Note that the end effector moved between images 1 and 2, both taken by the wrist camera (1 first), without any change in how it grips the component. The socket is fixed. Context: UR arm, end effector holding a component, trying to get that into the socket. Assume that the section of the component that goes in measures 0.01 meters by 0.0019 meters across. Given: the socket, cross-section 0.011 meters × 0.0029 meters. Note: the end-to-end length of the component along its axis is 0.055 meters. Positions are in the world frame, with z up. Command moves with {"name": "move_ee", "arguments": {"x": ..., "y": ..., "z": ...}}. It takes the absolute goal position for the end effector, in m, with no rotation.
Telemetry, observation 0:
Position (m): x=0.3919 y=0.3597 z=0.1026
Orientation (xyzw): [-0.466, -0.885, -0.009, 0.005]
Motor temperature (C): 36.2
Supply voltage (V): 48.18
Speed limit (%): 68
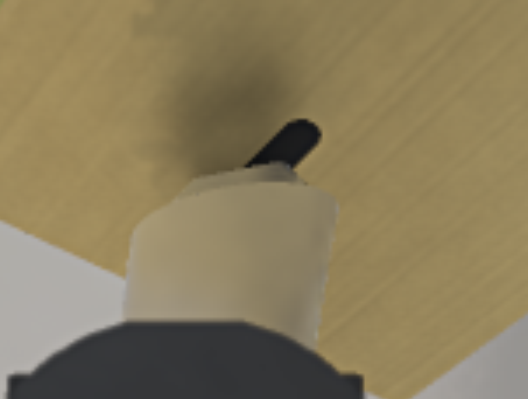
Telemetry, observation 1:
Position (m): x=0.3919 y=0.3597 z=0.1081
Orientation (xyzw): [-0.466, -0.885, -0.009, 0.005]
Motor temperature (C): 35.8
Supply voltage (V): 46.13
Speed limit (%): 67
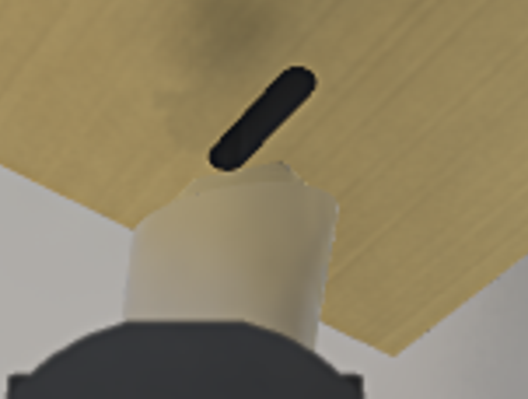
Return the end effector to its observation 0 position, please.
{"name": "move_ee", "arguments": {"x": 0.3919, "y": 0.3597, "z": 0.1026}}
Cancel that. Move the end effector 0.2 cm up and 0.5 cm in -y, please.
{"name": "move_ee", "arguments": {"x": 0.3919, "y": 0.3547, "z": 0.1101}}
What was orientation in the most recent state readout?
[-0.466, -0.885, -0.009, 0.005]
